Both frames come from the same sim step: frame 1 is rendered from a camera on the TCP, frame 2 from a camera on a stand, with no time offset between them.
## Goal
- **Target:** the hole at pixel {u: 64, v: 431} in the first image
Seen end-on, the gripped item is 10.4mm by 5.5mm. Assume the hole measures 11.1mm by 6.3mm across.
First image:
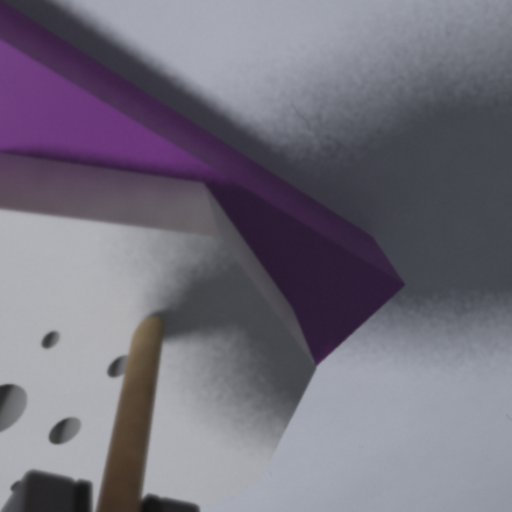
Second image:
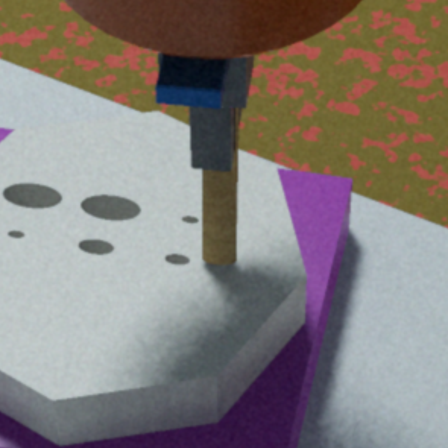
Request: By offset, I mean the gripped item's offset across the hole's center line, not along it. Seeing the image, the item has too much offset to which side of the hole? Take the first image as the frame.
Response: The right
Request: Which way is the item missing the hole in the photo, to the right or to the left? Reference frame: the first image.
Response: It's missing it to the right.
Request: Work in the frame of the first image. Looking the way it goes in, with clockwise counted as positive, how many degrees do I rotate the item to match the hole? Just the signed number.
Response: +5
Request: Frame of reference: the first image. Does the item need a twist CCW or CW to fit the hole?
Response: It needs a 5° twist CW.
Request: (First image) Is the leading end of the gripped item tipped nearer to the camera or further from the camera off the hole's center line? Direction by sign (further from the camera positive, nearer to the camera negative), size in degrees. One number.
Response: 5
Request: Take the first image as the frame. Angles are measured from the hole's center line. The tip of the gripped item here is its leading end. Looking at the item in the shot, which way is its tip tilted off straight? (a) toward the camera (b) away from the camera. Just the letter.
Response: b
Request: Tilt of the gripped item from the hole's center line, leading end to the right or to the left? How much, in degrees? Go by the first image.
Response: Right, 10°
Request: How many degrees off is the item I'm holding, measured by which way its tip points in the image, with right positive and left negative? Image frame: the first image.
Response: 10°
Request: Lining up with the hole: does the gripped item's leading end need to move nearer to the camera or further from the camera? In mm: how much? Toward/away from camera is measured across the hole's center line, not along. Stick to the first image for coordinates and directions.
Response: Further, 32.7 mm
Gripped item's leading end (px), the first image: (147, 334)
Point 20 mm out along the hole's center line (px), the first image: (60, 509)
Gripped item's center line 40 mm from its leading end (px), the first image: (118, 502)
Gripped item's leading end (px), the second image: (219, 259)
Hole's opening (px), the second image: (96, 246)
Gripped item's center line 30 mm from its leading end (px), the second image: (219, 174)
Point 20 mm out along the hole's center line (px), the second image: (91, 199)
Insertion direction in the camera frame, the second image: [0.01, 0.64, 0.76]
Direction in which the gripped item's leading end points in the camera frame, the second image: [-0.01, 0.78, 0.63]
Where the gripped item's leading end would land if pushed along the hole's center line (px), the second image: (219, 263)
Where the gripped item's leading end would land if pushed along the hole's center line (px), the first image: (147, 328)
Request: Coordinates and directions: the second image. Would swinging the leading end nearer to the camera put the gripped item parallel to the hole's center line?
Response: No
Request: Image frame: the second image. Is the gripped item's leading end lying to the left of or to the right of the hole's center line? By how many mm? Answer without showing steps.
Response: Right, 36.2 mm
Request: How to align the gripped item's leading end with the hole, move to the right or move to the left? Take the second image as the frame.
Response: Left
